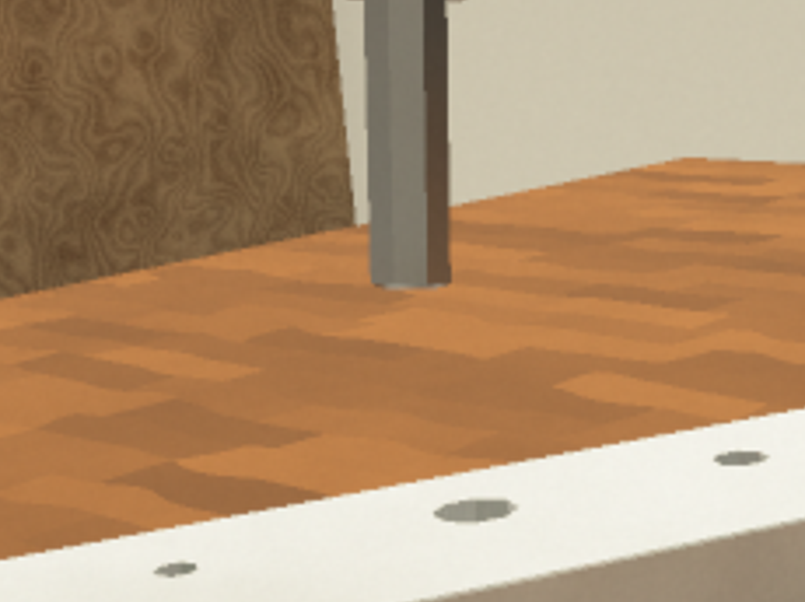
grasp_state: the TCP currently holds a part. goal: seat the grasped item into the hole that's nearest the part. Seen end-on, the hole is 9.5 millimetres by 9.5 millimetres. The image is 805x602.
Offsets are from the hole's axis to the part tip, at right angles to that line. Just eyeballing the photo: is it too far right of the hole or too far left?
It's too far left.

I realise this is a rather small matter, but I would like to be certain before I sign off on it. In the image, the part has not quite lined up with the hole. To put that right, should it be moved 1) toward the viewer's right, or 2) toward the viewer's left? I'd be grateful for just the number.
1

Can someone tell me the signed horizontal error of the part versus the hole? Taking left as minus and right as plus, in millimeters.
-4.9 mm

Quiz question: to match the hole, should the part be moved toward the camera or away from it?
Away from it

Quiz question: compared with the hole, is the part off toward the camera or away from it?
Toward it

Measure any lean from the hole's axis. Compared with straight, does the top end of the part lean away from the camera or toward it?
away

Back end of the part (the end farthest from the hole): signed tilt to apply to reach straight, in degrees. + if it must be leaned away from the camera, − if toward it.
-4°

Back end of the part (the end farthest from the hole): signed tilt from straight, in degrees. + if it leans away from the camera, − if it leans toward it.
4°

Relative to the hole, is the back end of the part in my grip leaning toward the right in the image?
Yes
